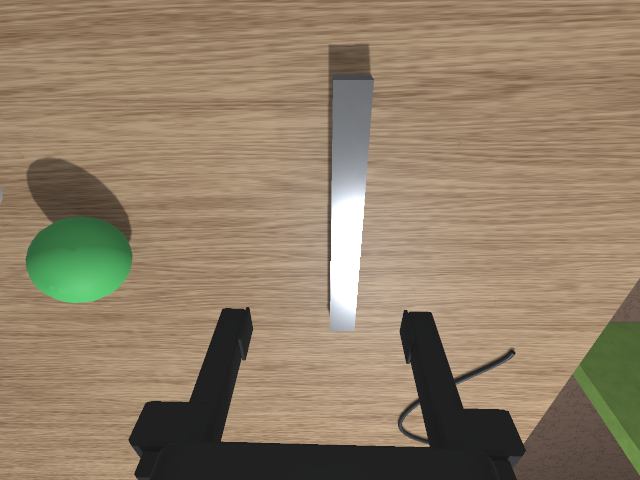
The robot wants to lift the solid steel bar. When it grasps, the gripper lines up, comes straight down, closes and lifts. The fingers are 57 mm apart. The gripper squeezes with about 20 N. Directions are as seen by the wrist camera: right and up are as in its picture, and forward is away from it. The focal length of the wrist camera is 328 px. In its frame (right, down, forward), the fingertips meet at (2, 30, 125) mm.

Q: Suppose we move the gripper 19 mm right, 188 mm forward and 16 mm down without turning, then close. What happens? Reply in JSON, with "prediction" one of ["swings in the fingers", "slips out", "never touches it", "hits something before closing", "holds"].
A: {"prediction": "swings in the fingers"}

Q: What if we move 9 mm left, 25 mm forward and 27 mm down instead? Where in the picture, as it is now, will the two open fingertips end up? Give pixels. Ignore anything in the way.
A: (243, 364) and (368, 367)

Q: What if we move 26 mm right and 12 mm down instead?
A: (320, 348) and (471, 351)
